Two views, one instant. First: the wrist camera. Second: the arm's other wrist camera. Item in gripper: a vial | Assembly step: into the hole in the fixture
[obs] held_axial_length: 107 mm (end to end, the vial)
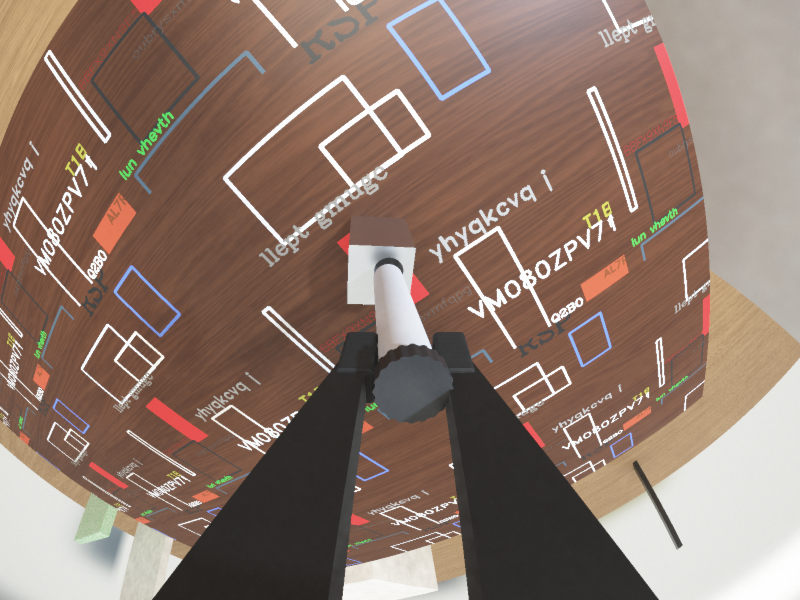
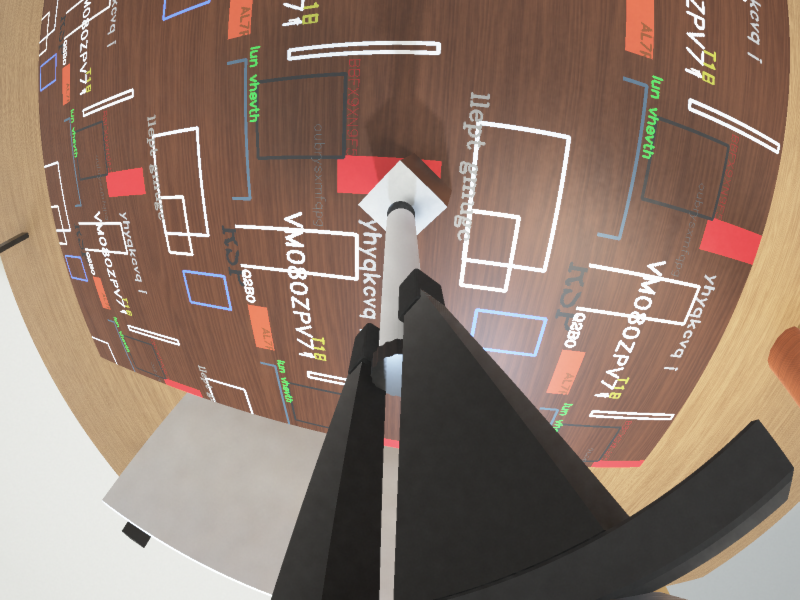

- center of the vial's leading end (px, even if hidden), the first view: (388, 278)
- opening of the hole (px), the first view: (388, 271)
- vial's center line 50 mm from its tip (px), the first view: (395, 310)
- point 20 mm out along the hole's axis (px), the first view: (391, 289)
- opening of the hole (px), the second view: (401, 214)
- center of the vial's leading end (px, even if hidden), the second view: (400, 220)
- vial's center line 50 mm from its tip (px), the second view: (401, 270)
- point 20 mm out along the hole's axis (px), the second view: (393, 224)
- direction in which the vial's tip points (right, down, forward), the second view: [-0.02, -0.60, 0.80]
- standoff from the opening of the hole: 11 mm
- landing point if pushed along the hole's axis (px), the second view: (404, 215)
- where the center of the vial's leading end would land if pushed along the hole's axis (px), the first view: (386, 268)
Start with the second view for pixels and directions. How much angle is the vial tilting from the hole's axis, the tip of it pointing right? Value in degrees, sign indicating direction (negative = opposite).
-11.2
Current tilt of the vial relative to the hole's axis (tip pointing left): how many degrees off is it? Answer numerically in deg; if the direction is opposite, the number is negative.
11.2
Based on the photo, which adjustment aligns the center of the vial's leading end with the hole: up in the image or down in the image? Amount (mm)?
0 mm
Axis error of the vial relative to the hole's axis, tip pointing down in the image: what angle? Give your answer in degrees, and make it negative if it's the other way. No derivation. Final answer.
-7.9
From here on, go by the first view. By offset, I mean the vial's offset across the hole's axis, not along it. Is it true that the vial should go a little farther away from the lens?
Yes
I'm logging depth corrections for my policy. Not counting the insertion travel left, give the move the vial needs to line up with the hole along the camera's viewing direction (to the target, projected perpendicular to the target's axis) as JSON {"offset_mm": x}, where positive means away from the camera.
{"offset_mm": 2}
